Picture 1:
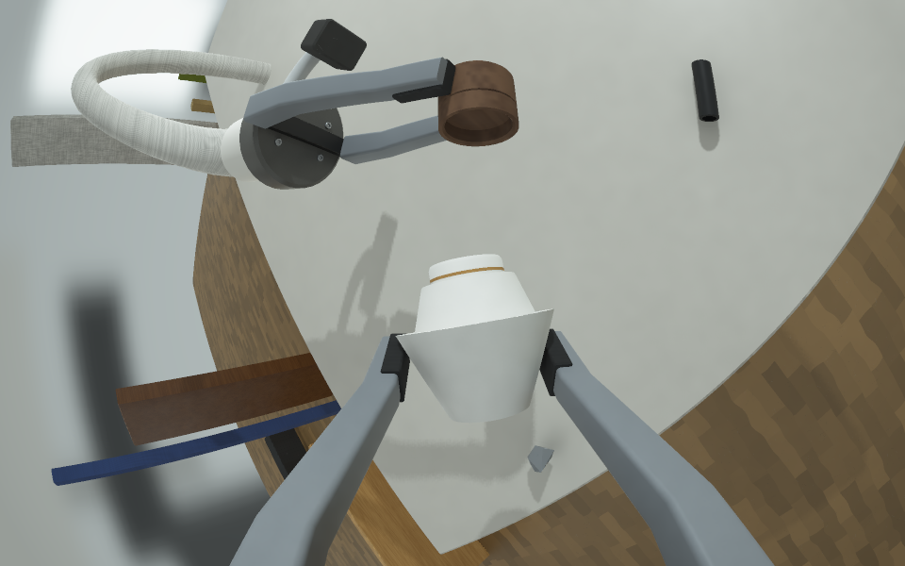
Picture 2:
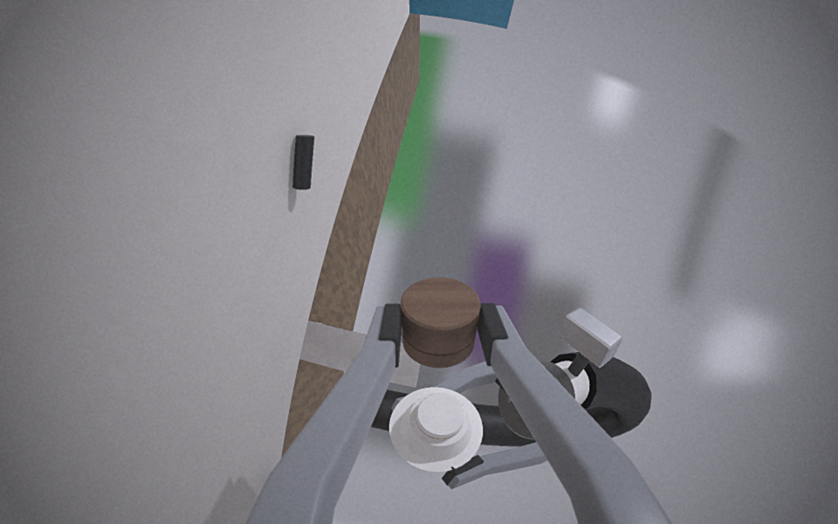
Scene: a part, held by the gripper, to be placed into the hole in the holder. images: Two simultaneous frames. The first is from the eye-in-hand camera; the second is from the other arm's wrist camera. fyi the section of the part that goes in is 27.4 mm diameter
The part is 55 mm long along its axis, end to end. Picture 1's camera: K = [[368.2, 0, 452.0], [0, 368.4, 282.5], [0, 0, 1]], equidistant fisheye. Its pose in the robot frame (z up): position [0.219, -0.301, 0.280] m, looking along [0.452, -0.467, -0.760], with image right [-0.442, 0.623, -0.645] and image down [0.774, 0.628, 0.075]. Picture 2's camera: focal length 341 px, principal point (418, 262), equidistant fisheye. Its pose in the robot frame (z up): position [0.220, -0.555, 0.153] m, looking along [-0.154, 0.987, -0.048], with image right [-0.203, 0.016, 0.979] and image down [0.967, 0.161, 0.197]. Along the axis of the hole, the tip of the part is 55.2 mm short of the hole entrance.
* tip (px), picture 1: (464, 262)
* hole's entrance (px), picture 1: (478, 128)
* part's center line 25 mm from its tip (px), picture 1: (476, 330)
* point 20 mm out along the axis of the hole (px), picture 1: (481, 172)
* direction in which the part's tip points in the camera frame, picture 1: [-0.17, -0.98, 0.11]
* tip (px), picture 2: (441, 413)
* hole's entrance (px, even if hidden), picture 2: (438, 339)
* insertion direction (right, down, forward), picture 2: [0.00, -0.83, -0.56]
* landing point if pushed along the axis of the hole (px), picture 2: (447, 350)
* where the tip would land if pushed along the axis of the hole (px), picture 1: (460, 129)

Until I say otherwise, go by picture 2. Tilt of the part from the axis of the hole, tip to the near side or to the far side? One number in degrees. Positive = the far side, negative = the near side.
-7

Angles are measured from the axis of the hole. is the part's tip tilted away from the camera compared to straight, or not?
no

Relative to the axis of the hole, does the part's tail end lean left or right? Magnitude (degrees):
5° left

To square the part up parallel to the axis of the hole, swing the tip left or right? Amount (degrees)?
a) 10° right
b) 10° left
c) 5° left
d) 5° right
c

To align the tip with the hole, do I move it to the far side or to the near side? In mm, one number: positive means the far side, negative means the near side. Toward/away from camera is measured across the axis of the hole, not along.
6

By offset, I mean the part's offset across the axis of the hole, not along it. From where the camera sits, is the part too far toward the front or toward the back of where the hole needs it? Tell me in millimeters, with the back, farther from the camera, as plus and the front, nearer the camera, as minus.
-6 mm

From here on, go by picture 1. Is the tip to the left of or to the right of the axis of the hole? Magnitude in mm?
8 mm left

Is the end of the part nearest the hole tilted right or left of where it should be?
left

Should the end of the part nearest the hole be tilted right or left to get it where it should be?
right
